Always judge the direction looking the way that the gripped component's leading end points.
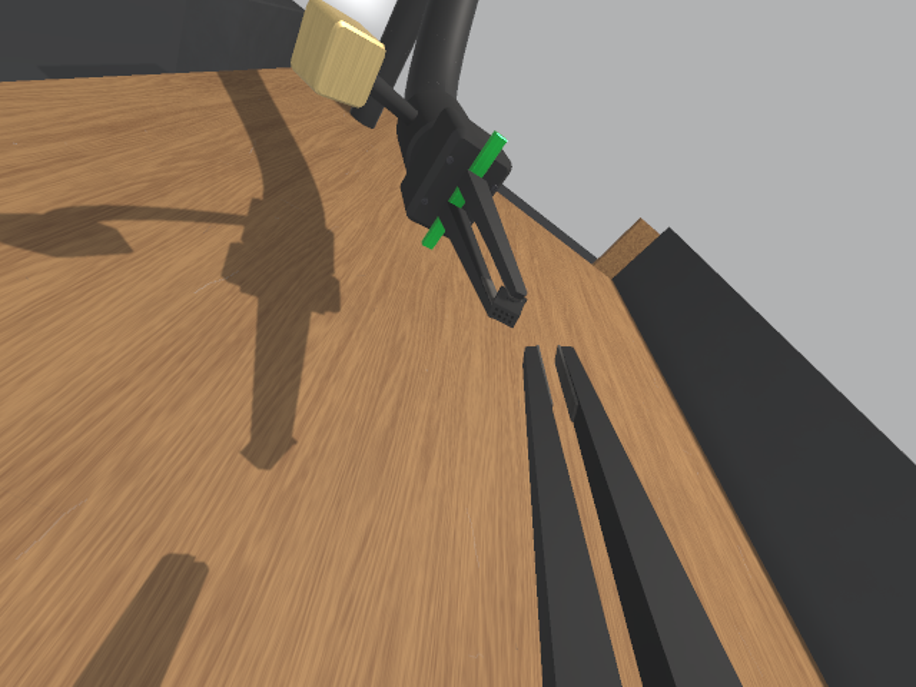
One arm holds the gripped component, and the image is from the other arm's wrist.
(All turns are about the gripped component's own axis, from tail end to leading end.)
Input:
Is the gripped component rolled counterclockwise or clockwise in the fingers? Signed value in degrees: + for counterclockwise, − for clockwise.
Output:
-13
